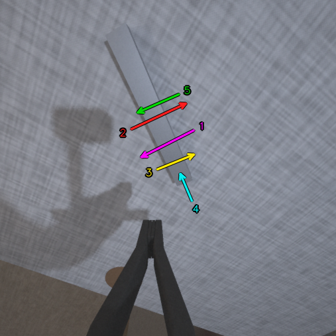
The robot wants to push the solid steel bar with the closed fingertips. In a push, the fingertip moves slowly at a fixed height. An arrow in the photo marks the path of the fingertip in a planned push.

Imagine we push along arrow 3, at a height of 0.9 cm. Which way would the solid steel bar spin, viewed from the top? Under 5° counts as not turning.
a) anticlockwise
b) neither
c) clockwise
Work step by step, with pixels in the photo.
The push goes from (157, 169) to (193, 154).
In the photo, it goes mostly right.
The center of mass is at (156, 118).
The push's line passes below the center of mass.
Pushing right, below the center of mass, turns it counterclockwise.
Answer: a
